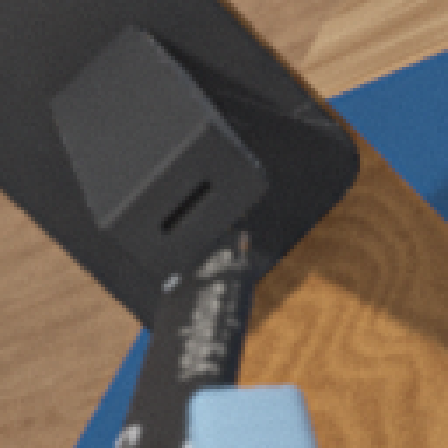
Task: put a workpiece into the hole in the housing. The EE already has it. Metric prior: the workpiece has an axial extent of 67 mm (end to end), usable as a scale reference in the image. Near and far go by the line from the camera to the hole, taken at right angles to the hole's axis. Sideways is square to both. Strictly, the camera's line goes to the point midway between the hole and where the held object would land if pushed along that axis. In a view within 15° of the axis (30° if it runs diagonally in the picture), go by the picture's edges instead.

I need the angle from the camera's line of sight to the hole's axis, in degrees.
20

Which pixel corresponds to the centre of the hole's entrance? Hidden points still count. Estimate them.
[187, 207]

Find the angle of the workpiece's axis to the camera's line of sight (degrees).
26

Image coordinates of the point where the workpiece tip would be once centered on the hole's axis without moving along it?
[191, 213]

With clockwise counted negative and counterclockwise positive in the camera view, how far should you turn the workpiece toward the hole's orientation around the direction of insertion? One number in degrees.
+10°

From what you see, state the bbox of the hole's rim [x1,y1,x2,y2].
[158, 178, 217, 237]

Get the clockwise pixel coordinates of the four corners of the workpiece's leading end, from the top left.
[189, 258], [243, 228], [250, 238], [196, 268]

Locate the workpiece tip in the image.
[219, 248]

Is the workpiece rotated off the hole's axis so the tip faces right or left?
Right

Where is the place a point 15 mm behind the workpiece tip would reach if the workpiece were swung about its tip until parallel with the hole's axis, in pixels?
[260, 316]

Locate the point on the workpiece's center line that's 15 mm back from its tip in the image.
[198, 336]

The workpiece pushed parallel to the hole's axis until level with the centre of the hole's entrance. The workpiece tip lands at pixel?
[216, 242]

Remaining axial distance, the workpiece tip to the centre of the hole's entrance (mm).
1.5 mm

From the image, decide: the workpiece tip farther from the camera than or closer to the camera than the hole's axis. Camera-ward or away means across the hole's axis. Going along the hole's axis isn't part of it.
Farther

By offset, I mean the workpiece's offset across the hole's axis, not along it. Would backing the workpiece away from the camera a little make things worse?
Yes

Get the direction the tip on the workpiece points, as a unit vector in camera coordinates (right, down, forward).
[0.15, -0.22, 0.96]
